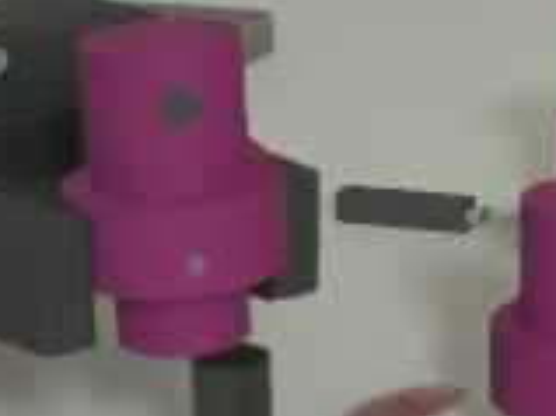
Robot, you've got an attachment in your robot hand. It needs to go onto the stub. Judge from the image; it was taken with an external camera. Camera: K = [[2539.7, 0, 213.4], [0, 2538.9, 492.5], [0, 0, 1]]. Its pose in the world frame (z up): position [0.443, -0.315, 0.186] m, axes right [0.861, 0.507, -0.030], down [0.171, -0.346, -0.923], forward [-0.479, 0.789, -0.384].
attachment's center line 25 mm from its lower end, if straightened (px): (180, 197)
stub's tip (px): (230, 355)
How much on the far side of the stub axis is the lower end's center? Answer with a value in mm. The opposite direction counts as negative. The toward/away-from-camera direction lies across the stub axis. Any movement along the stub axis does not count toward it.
1
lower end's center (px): (185, 335)
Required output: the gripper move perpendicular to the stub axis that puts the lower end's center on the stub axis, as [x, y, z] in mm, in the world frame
[7.3, 3.0, 0.0]
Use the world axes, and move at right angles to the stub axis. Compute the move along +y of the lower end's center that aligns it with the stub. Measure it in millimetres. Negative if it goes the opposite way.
3
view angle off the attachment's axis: 70.9 deg
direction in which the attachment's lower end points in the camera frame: [0.08, 0.92, 0.39]
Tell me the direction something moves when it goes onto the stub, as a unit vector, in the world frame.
[0.00, 0.00, -1.00]
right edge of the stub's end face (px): (271, 354)
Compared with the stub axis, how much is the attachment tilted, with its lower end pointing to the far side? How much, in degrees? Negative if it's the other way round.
0.1
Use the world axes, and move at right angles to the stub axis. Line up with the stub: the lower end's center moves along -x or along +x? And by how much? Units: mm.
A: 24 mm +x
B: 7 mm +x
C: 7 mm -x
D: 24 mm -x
B
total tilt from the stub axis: 2.7 deg
